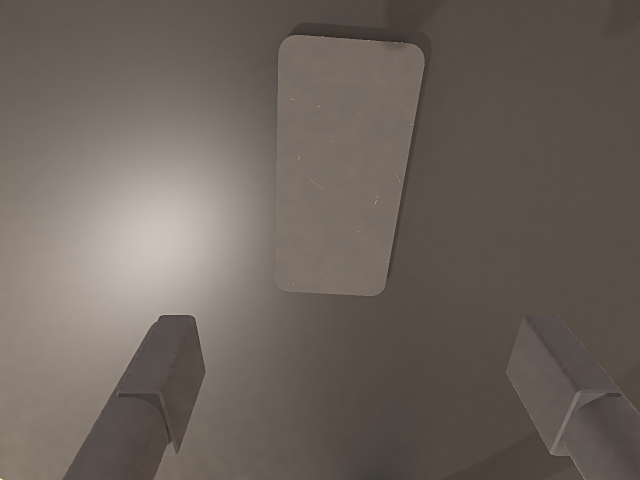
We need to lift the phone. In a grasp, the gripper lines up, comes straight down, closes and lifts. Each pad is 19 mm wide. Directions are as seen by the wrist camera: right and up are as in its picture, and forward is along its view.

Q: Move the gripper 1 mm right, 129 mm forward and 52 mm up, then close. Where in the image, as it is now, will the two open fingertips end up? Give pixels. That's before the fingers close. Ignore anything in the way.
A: (266, 203) and (408, 203)

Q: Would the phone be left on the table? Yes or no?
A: No
